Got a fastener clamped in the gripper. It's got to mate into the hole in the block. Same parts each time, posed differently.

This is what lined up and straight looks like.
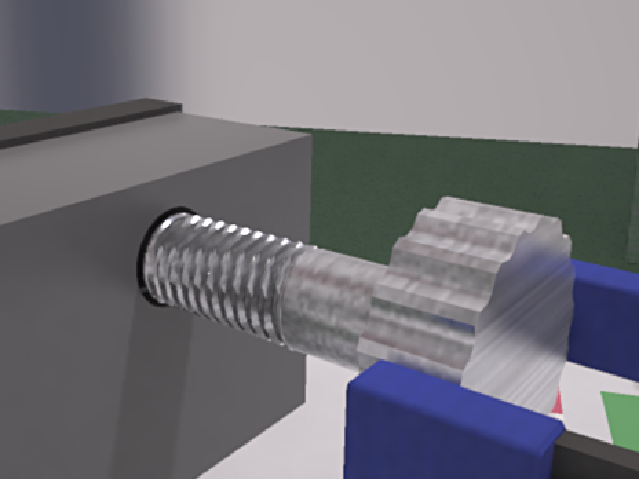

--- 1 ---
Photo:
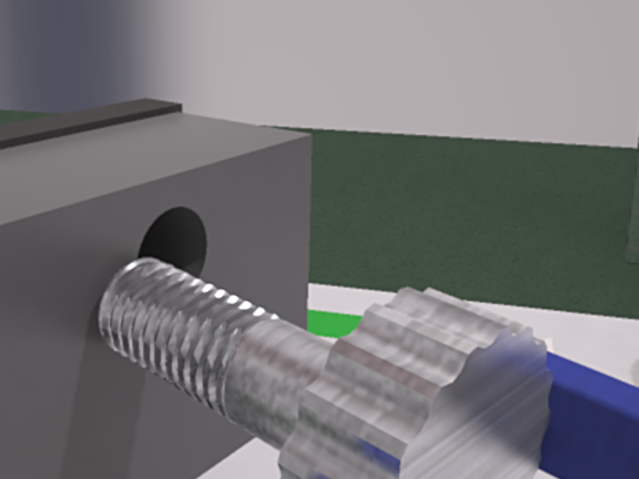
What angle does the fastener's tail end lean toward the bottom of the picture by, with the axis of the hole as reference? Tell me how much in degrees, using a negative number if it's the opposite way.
+6
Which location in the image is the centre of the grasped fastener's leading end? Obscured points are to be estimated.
[135, 302]
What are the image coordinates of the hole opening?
[173, 257]

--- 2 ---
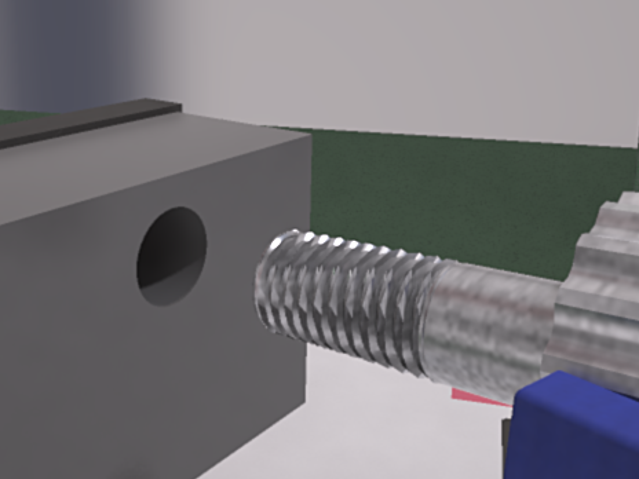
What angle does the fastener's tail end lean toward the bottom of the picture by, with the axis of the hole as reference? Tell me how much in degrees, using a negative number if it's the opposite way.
-2
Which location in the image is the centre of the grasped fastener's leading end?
[284, 281]
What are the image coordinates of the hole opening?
[173, 257]

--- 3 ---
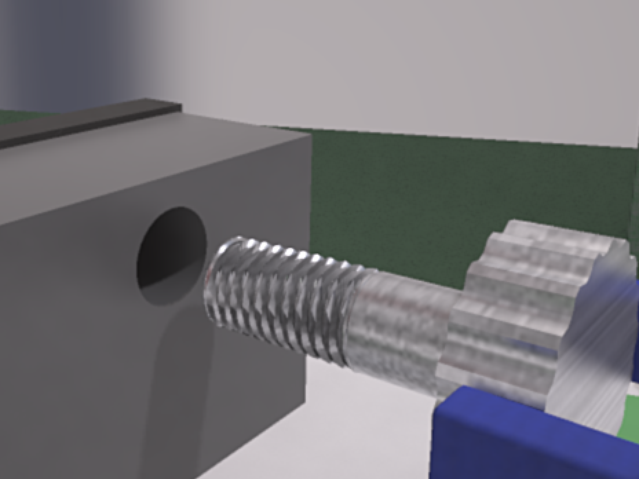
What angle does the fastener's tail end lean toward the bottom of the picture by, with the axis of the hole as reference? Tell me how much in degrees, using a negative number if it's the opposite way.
-1
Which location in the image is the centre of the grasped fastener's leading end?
[229, 280]
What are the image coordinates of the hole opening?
[173, 257]

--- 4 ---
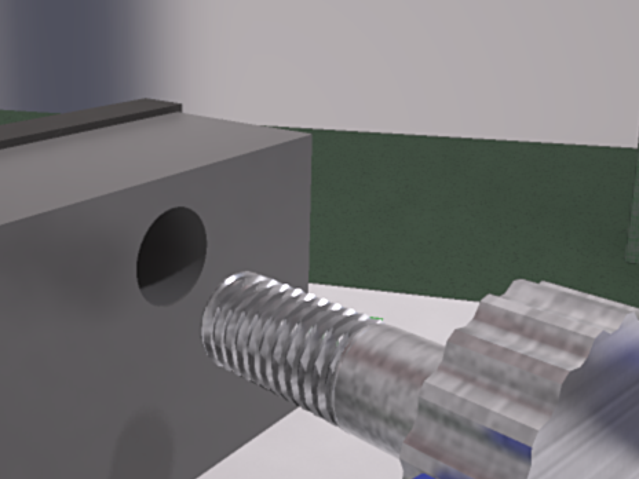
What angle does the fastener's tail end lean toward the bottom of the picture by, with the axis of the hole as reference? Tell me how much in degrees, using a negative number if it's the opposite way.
+3
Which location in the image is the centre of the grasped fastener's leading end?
[235, 317]
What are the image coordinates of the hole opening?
[173, 257]

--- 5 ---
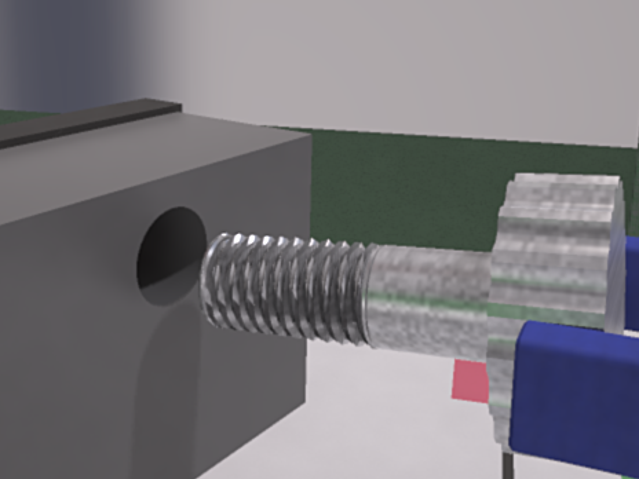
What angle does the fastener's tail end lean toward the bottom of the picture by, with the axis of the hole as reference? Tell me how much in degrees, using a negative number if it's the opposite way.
-10
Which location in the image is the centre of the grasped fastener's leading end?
[220, 280]
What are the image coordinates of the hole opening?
[173, 257]

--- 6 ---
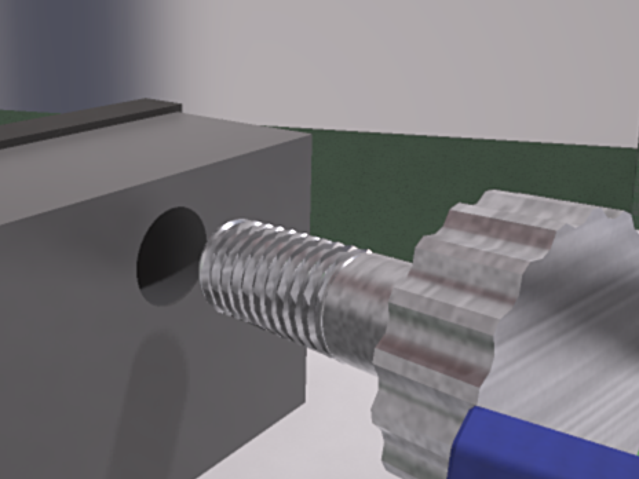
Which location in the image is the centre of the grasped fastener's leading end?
[234, 265]
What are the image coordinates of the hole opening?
[173, 257]

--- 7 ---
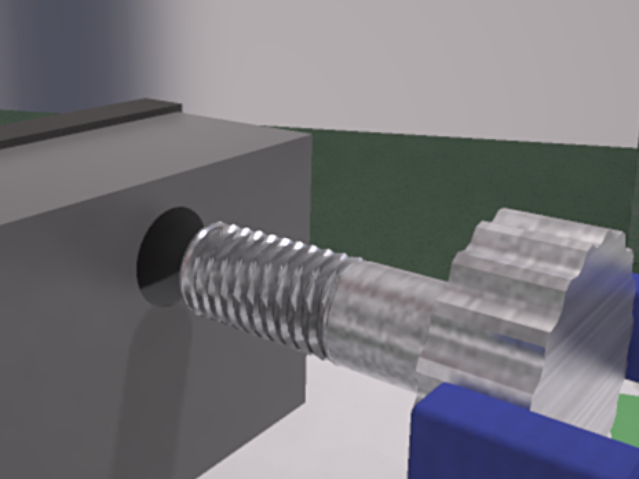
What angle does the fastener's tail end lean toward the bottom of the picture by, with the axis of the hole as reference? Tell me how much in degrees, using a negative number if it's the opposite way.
0
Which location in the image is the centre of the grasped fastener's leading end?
[209, 267]
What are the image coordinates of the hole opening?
[173, 257]
